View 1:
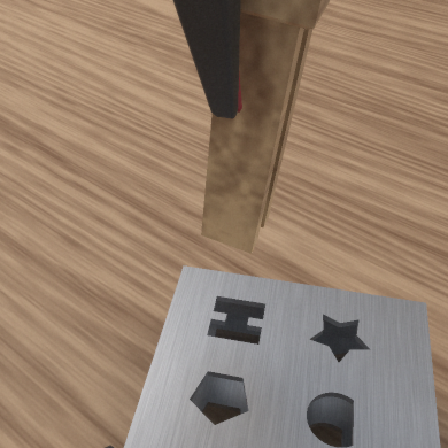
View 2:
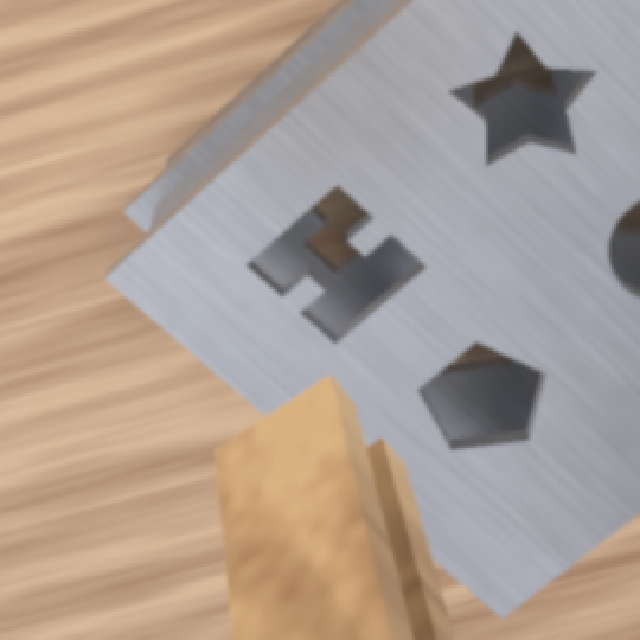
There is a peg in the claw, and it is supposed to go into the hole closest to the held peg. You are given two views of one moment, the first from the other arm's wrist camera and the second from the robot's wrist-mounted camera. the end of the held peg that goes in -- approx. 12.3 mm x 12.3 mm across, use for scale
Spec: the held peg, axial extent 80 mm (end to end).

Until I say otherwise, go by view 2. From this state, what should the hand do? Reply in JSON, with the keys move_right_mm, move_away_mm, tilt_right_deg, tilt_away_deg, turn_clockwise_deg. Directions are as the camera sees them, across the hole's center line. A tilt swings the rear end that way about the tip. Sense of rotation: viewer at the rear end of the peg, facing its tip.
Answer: {"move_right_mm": 2.2, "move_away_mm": -0.3, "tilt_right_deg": -8, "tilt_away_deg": 0, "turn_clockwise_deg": -11}
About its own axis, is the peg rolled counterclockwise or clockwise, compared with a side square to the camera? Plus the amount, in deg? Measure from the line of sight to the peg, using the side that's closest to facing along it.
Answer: counterclockwise, 25 deg
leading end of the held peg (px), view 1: (235, 225)
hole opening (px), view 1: (237, 319)
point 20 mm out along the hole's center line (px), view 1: (239, 270)
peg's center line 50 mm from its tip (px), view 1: (268, 25)
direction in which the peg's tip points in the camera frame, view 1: [-0.04, 0.62, 0.78]
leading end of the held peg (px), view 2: (311, 458)
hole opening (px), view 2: (336, 266)
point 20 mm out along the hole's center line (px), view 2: (336, 369)
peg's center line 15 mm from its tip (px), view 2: (333, 574)
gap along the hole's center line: 34 mm
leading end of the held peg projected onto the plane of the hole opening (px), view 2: (316, 268)
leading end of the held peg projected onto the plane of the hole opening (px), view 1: (231, 314)
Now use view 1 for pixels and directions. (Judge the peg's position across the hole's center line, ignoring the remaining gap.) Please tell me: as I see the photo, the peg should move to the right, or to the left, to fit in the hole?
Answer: To the right
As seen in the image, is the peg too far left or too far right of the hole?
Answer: Too far left
